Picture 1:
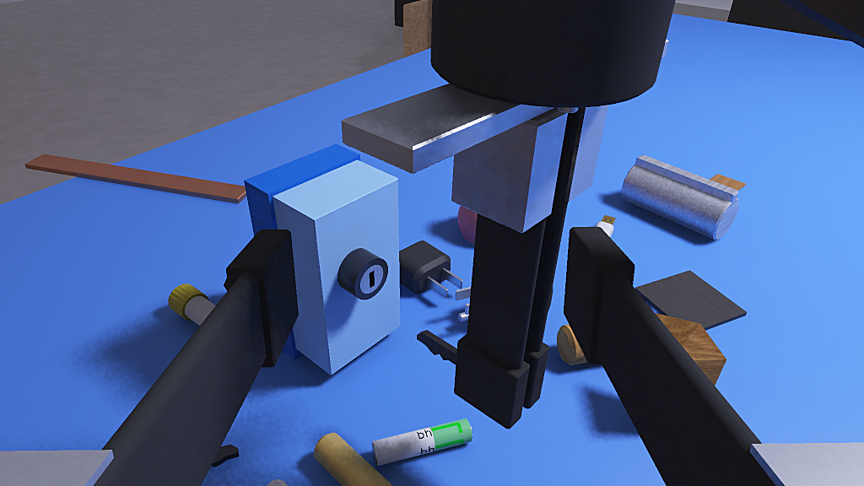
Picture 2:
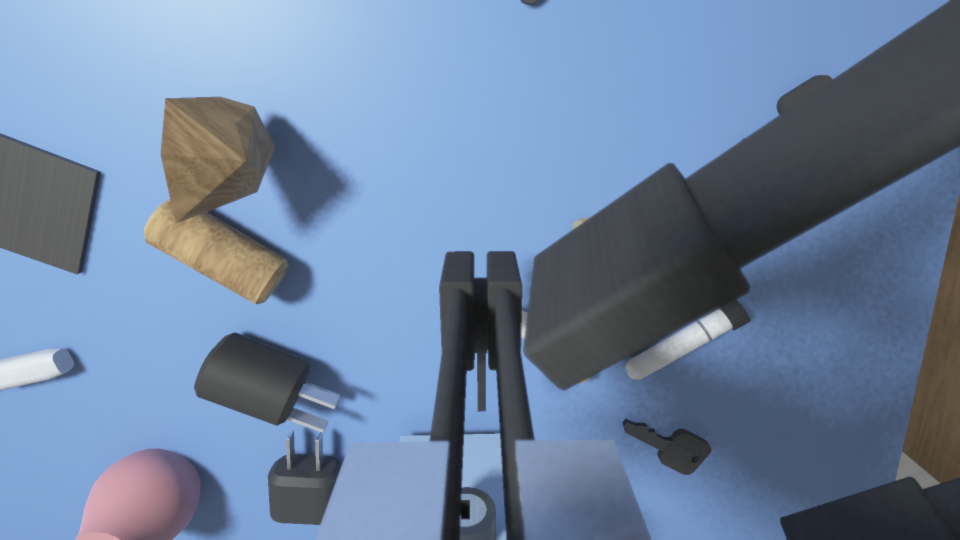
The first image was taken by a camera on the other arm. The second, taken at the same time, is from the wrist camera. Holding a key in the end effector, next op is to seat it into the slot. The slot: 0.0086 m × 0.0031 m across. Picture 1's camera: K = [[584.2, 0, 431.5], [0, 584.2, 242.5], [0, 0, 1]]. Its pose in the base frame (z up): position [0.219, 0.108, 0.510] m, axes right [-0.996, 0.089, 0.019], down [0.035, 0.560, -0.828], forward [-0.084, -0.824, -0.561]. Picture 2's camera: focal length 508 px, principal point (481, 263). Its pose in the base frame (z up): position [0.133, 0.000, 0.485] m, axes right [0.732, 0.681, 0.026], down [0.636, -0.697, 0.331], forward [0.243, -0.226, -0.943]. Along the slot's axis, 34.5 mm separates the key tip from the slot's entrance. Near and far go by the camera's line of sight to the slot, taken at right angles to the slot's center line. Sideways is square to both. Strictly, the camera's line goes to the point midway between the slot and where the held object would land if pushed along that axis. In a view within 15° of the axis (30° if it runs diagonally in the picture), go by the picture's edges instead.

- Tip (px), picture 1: (419, 335)
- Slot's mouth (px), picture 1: (371, 279)
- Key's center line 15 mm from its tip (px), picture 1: (446, 352)
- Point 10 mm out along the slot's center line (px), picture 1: (387, 288)
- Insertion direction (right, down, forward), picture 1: [-0.75, -0.38, 0.54]
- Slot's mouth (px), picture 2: (465, 509)
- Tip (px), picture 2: (481, 409)
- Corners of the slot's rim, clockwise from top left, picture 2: (461, 500), (470, 499), (470, 519), (460, 519)
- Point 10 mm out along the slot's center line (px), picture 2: (465, 486)
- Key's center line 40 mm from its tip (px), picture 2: (480, 299)
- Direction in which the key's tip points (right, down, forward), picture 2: [0.01, 0.94, 0.33]
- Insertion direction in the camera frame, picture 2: [0.01, 0.94, 0.33]
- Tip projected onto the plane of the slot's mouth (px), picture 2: (482, 491)
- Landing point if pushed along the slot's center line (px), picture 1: (362, 299)
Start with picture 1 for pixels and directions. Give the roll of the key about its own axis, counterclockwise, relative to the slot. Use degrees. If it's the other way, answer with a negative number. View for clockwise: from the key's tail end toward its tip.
-1.2
